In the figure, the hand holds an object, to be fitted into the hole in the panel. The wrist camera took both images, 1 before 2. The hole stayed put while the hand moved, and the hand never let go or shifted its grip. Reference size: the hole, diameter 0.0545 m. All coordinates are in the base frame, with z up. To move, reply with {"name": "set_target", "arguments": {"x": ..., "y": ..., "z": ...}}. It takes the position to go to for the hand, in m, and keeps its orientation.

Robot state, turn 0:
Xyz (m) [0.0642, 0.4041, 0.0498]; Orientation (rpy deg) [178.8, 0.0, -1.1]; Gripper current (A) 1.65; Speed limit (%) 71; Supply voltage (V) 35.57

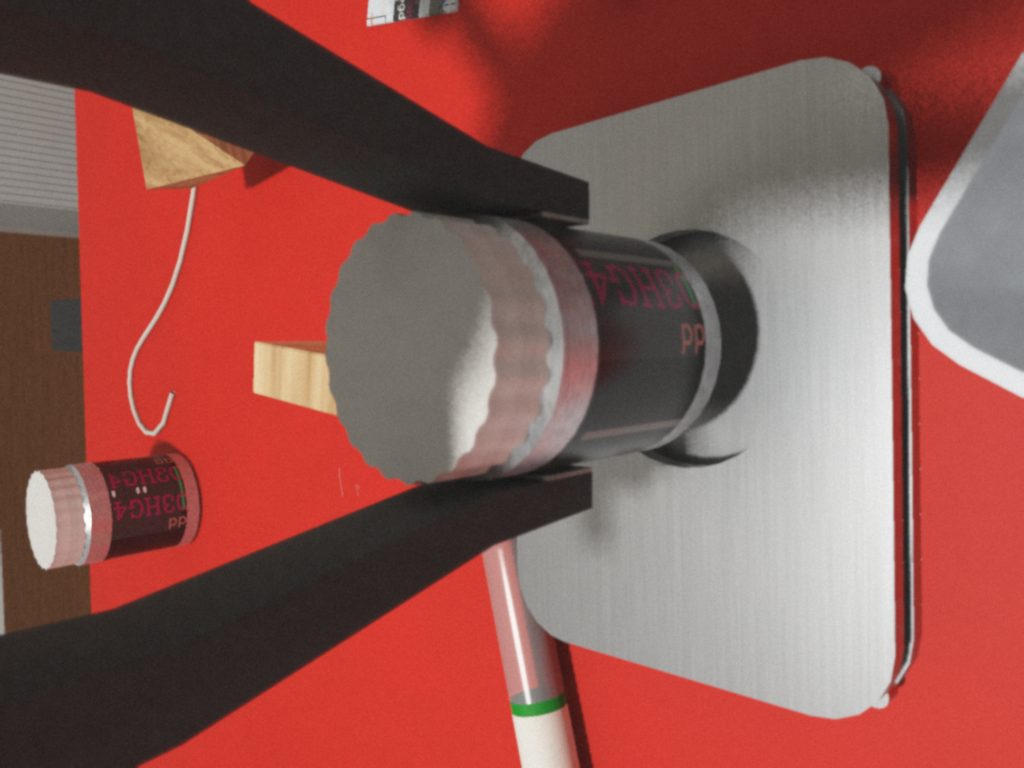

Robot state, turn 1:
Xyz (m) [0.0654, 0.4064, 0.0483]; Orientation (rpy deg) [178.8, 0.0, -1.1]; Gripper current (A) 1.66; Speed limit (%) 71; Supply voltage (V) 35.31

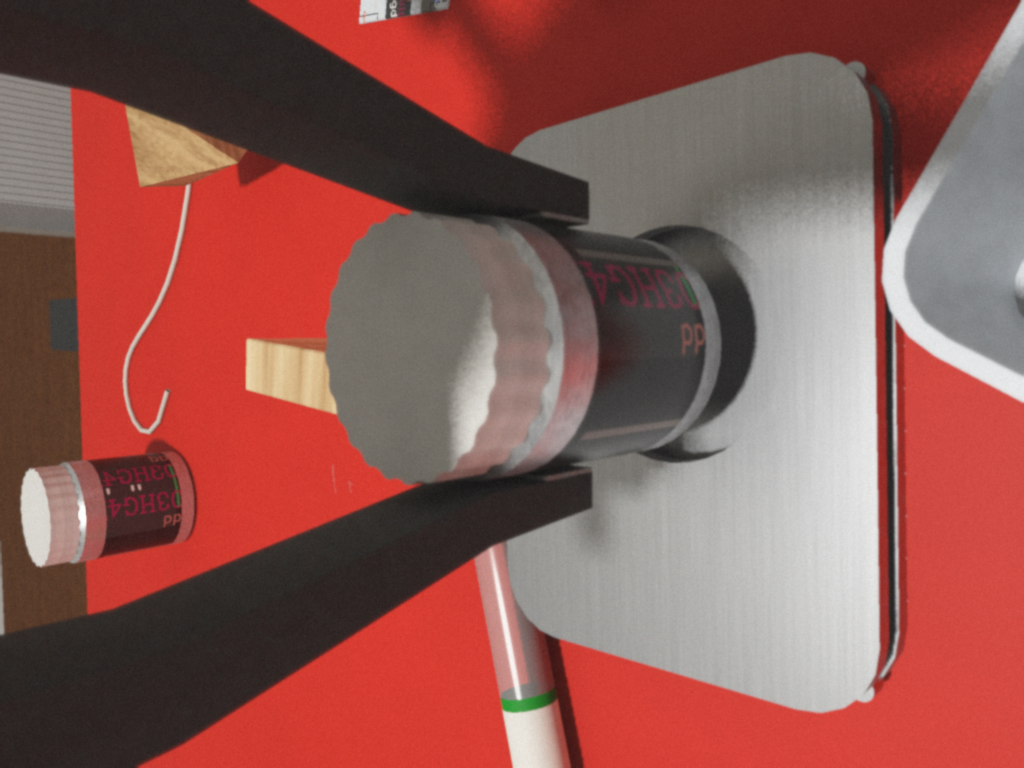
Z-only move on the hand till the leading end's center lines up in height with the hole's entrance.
{"name": "set_target", "arguments": {"x": 0.0654, "y": 0.4064, "z": 0.0423}}
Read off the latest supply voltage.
35.31 V
